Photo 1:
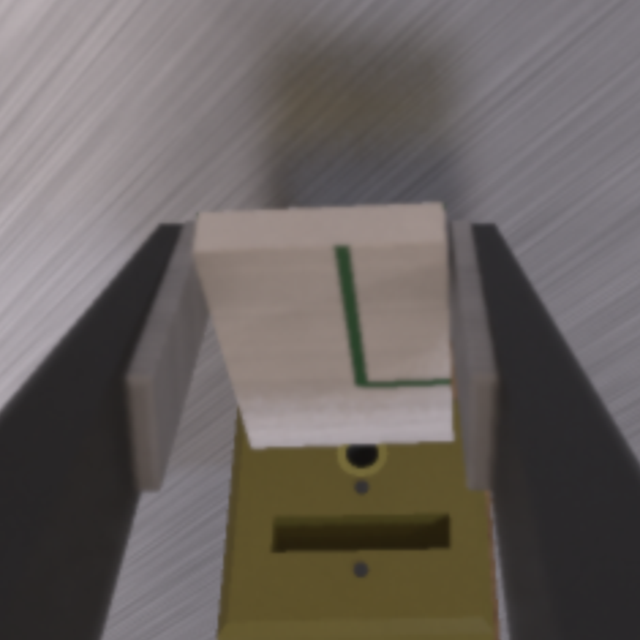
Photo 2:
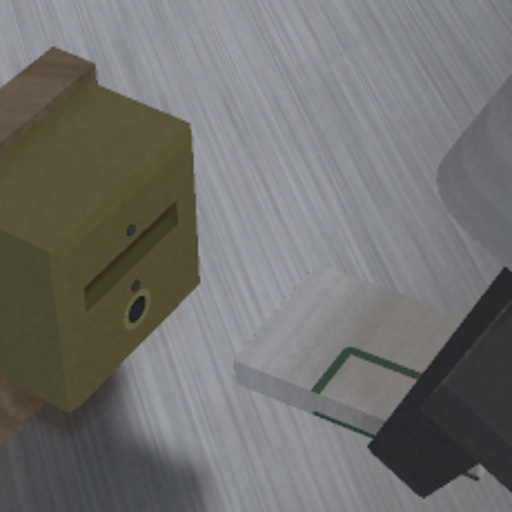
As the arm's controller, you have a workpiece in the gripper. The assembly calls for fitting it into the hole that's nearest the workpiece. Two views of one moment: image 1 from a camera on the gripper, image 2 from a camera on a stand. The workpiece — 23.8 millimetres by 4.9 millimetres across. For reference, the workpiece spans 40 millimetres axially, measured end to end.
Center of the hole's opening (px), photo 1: (361, 532)
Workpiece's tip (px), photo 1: (352, 426)
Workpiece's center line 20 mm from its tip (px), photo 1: (337, 337)
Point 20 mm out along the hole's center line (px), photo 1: (355, 457)
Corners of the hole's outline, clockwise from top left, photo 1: (273, 516), (449, 513), (451, 549), (271, 552)
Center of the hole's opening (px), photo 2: (132, 255)
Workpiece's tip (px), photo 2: (276, 321)
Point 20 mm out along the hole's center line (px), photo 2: (237, 303)
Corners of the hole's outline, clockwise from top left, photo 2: (83, 288), (176, 199), (178, 223), (86, 312)
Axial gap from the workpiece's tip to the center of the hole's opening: 2.7 cm
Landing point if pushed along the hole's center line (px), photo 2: (132, 255)
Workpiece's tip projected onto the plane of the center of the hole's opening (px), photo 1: (361, 532)
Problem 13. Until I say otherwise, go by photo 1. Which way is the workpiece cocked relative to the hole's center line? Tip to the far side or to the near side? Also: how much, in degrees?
3° to the far side
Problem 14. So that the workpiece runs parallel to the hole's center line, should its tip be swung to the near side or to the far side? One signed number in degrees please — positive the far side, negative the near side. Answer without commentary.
-3
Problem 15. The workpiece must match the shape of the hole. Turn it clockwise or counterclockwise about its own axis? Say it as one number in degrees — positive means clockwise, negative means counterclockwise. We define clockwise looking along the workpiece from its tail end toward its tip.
0
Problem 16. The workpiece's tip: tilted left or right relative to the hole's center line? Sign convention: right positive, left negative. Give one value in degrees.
+2
